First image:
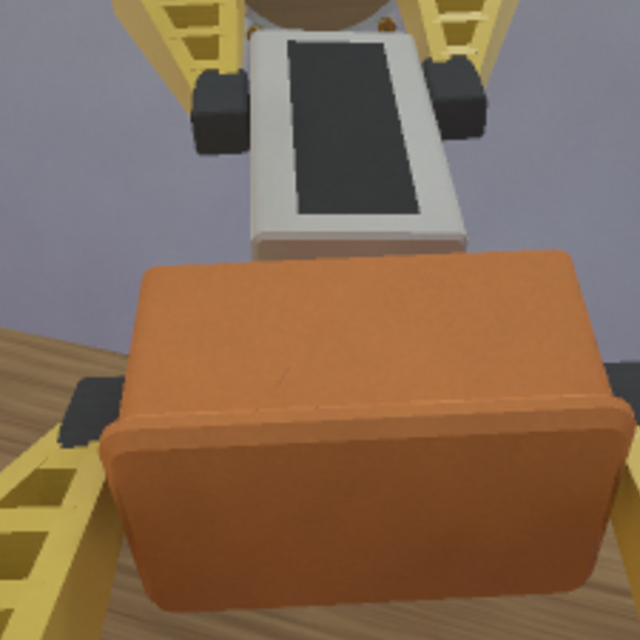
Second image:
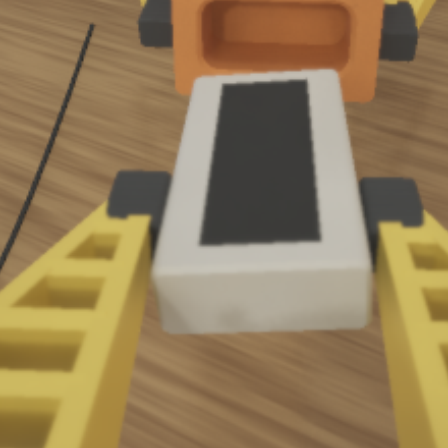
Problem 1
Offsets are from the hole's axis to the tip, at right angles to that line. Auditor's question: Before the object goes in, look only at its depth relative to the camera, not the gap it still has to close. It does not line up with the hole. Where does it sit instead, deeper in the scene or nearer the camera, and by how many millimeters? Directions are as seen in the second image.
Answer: Deeper in the scene, 6 mm
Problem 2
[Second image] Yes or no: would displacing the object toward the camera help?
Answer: Yes
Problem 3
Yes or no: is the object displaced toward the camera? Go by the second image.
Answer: No
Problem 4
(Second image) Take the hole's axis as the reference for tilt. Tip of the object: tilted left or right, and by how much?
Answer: Left by 2°
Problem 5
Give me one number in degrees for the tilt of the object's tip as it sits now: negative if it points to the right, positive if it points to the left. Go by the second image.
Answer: +2°
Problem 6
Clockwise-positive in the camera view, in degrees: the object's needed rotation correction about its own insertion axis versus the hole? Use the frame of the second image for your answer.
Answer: 5°
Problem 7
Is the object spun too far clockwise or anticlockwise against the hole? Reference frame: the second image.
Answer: anticlockwise
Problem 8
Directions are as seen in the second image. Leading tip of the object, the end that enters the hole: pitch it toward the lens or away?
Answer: Away
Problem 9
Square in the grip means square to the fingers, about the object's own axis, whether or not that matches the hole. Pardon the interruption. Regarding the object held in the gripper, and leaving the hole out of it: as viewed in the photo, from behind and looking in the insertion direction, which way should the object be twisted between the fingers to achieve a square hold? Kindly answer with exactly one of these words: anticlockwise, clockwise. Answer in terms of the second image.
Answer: clockwise
